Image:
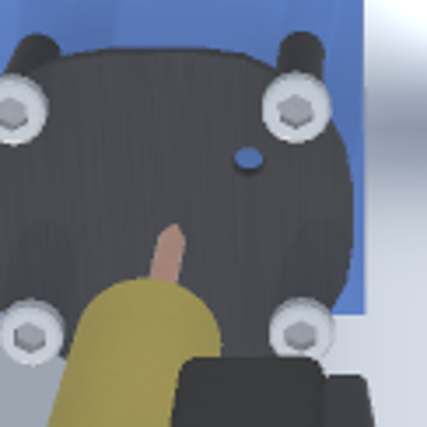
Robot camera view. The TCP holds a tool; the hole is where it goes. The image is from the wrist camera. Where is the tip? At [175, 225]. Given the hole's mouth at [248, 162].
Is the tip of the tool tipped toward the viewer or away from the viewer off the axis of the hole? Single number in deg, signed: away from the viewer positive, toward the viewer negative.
3

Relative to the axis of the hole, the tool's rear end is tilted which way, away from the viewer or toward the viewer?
toward

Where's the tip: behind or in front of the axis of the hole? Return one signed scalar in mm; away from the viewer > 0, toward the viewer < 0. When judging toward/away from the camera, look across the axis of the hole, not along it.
-4.3

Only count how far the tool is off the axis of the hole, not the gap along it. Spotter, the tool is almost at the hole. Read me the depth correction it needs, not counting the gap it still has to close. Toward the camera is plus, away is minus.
-4.3 mm
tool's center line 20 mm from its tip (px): [152, 328]
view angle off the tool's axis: 24°
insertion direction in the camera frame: [0.01, -0.36, 0.93]
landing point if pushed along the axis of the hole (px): [200, 113]
